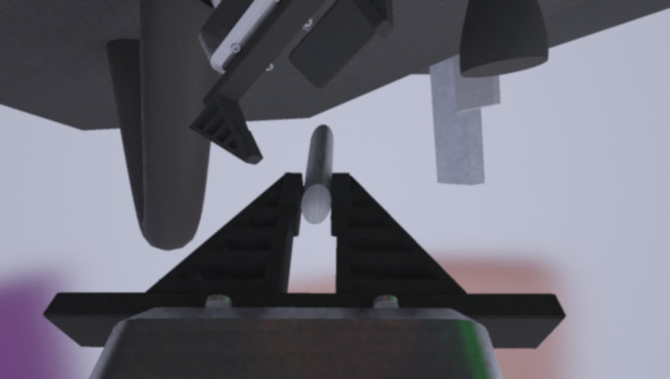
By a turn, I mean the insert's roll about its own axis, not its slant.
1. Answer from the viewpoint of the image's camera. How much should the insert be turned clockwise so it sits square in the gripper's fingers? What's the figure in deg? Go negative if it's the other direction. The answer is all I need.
-8
